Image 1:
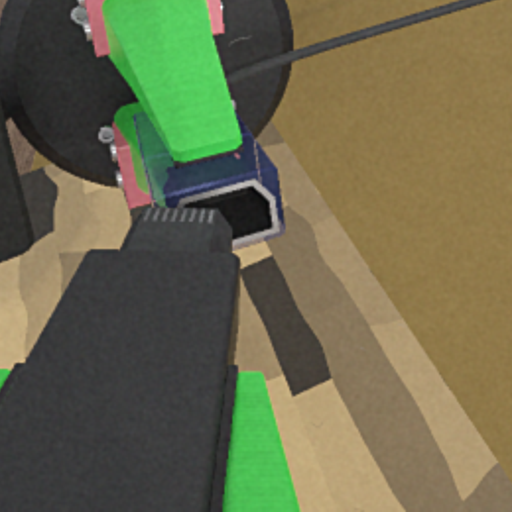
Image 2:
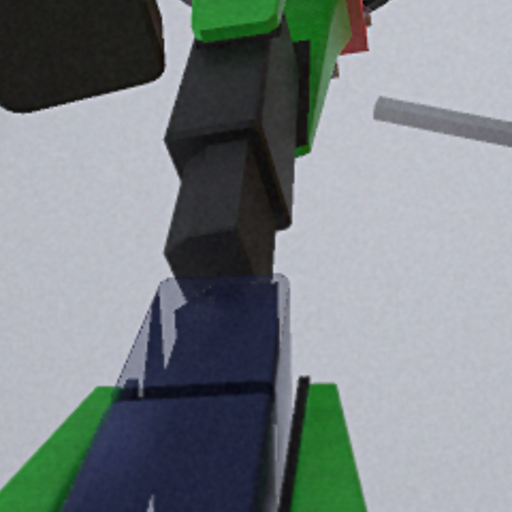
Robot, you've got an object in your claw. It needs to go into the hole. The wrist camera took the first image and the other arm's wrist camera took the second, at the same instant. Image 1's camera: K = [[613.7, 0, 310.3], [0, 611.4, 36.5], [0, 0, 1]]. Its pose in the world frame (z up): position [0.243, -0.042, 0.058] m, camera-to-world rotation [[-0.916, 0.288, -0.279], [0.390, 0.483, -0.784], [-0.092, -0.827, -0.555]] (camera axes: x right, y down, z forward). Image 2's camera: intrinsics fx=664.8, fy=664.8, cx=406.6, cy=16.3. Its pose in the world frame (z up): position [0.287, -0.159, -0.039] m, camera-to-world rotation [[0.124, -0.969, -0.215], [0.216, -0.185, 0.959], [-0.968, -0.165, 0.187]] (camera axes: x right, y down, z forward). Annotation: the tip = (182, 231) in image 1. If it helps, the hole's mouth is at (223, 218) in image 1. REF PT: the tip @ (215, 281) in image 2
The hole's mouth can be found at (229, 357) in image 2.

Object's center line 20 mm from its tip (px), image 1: (151, 328)
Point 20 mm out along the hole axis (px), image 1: (258, 296)
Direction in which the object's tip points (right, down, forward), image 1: [-0.04, -0.23, 0.97]
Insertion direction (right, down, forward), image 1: [-0.34, -0.20, 0.92]
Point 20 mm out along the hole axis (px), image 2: (255, 245)
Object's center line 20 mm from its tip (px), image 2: (237, 147)
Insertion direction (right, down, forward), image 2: [0.09, 0.23, -0.97]
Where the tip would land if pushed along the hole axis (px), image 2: (209, 301)
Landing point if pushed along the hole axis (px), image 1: (178, 220)
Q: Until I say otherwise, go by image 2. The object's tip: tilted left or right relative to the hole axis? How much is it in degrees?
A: 6° right
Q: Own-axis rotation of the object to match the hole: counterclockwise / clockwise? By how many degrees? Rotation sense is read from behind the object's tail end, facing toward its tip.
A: 10° counterclockwise
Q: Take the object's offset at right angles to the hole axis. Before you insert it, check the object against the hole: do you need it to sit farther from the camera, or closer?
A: Farther
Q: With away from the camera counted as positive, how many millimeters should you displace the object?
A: 6 mm
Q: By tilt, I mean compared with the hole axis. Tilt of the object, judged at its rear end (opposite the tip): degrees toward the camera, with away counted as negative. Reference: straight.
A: 17°
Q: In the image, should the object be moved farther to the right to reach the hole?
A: Yes
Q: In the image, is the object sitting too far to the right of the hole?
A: No
